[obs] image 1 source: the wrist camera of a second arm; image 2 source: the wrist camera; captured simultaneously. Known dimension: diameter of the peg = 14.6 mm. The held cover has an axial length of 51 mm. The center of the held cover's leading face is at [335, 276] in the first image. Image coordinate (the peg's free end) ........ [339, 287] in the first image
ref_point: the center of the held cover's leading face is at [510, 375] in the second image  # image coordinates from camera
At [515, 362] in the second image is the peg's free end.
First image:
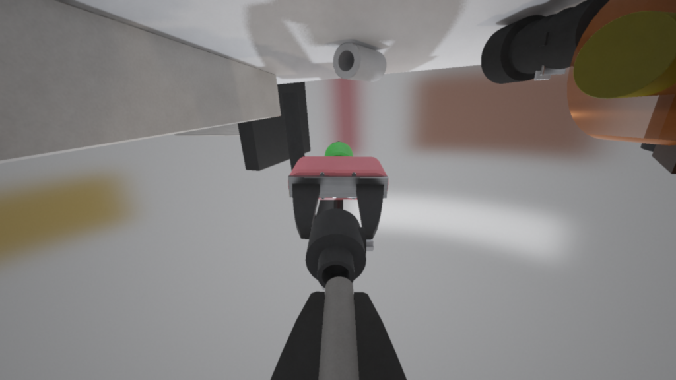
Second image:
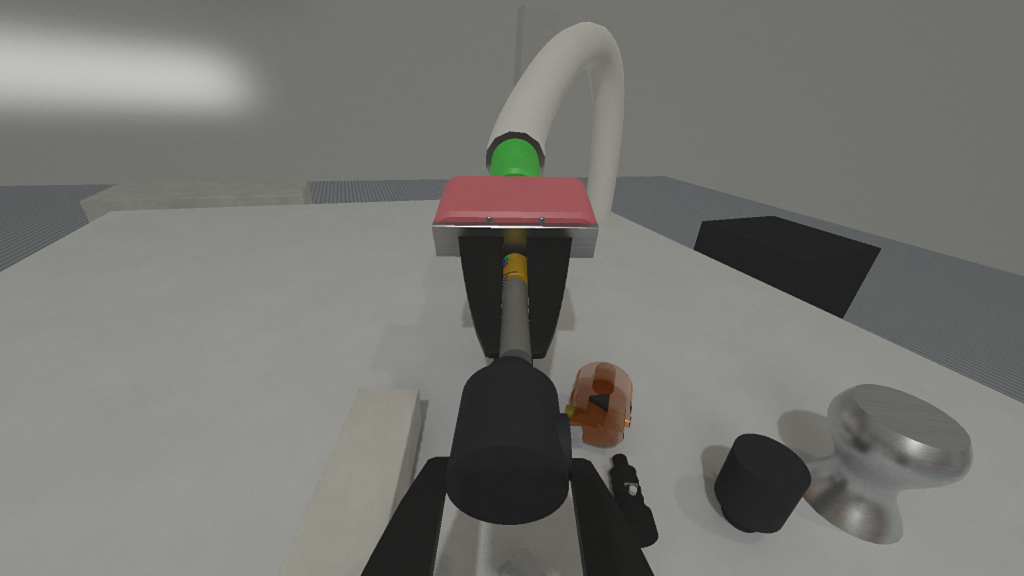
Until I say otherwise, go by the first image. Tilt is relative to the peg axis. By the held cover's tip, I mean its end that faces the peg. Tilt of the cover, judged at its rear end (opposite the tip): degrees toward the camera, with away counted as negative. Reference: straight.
-3°

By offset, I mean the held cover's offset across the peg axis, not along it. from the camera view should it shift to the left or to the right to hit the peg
to the right

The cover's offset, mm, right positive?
-2 mm

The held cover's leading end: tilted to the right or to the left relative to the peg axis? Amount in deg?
1° right

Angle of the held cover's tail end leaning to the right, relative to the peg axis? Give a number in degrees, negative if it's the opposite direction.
-1
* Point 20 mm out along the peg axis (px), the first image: [339, 262]
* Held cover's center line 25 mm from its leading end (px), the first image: [335, 250]
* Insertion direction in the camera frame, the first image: [-0.01, 0.38, -0.93]
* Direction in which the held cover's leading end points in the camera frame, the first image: [0.01, 0.34, -0.94]
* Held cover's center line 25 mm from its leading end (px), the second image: [509, 421]
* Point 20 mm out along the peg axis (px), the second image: [515, 395]
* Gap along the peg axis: 0.9 cm
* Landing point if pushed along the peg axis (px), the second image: [510, 361]
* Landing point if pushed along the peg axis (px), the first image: [335, 287]

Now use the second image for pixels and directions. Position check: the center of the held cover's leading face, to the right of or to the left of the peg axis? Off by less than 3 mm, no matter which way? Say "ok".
ok

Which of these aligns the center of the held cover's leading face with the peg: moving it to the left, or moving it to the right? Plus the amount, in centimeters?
0.2 cm right
